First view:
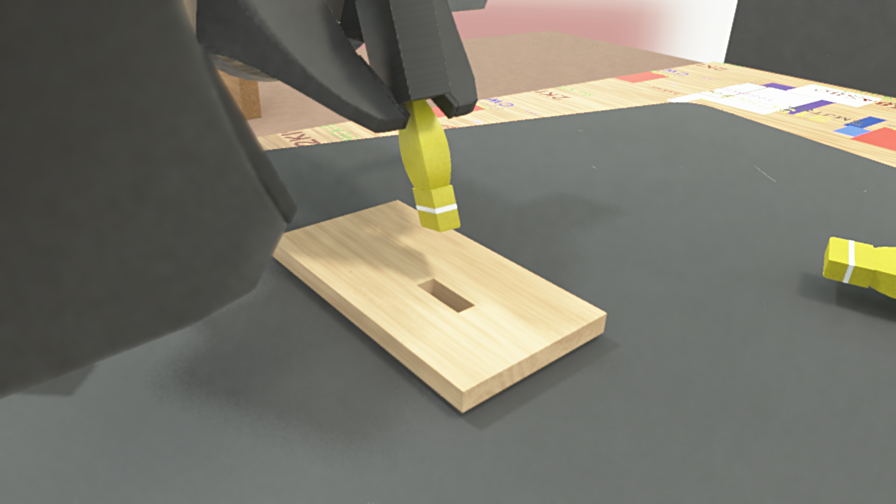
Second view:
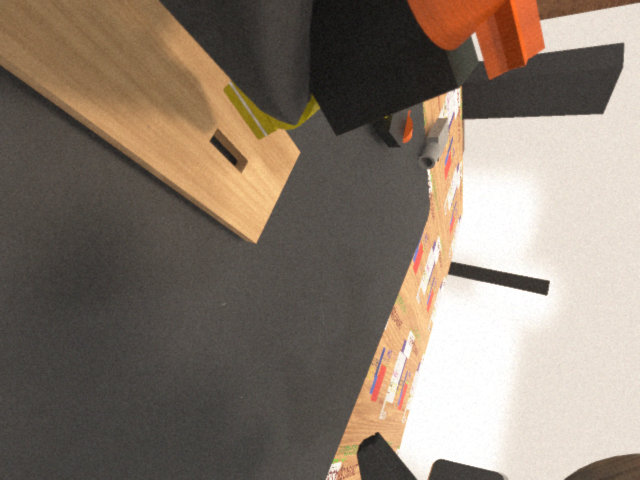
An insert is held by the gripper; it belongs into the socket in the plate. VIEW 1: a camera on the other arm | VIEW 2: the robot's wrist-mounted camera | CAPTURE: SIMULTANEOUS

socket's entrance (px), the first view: [445, 295]
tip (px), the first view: [440, 227]
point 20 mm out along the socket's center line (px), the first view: [447, 218]
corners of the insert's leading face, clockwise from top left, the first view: [422, 226], [439, 222], [459, 227], [440, 232]
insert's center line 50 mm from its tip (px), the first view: [393, 14]
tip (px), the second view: [247, 111]
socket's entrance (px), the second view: [230, 152]
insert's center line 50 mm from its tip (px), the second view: [394, 2]
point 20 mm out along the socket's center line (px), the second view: [277, 153]
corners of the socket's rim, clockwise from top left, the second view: [217, 127], [248, 161], [241, 173], [209, 141]
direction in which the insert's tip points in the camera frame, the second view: [-0.63, -0.01, 0.78]
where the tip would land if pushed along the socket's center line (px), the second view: [218, 114]
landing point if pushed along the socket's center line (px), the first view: [439, 270]
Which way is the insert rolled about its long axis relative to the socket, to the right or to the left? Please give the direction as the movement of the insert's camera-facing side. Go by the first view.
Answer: left
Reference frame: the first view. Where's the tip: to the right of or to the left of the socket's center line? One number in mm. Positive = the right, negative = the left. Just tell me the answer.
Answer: -1.6
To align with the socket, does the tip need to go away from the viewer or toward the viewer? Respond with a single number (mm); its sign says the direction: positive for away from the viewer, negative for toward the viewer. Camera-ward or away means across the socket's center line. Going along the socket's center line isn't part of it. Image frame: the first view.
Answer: -11.4
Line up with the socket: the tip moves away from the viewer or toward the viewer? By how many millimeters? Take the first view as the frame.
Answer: toward, 11.4 mm
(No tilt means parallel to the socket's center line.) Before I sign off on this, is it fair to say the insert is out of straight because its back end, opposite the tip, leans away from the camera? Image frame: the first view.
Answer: Yes
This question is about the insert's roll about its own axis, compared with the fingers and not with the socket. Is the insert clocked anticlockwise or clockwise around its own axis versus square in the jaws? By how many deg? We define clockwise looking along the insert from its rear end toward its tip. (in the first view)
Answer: clockwise, 19 degrees
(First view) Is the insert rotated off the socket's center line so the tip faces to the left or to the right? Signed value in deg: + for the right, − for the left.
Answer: 13
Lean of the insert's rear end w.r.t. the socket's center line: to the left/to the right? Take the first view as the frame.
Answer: left
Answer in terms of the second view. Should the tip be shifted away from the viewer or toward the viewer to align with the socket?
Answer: away
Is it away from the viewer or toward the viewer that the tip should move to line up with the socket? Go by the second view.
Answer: away
